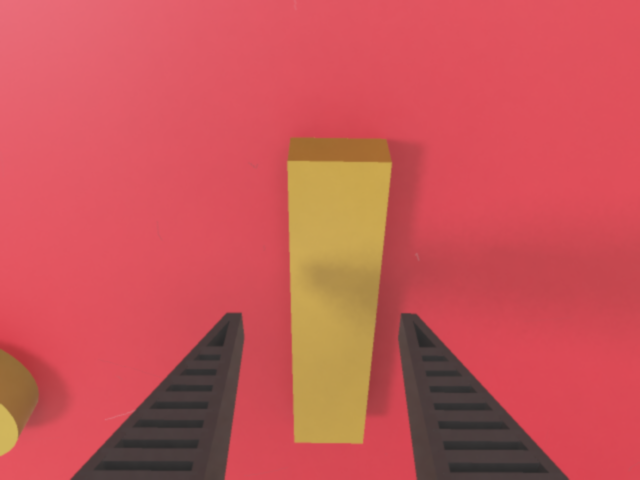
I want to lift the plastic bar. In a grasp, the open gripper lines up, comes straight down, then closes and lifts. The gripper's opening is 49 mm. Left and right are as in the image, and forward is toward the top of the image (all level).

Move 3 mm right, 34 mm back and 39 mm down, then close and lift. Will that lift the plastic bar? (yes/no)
yes

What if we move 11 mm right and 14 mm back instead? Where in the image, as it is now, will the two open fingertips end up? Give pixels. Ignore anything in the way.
(280, 355) and (429, 356)

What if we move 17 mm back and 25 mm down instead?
(255, 310) and (387, 311)

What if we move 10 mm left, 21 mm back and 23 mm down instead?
(228, 321) and (360, 321)

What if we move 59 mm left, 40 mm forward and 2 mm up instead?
(9, 222) and (193, 223)

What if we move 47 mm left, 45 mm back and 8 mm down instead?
(132, 397) and (261, 397)

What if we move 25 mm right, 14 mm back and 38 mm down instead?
(323, 281) and (449, 282)
